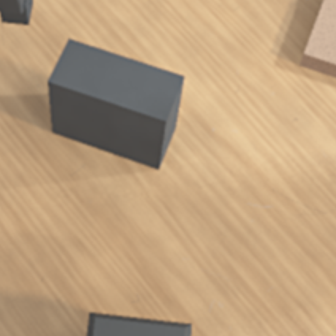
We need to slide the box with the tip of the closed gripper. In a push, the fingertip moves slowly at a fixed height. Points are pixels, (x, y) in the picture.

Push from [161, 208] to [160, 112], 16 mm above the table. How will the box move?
It slides, and turns counterclockwise by about 70° (seen from above).
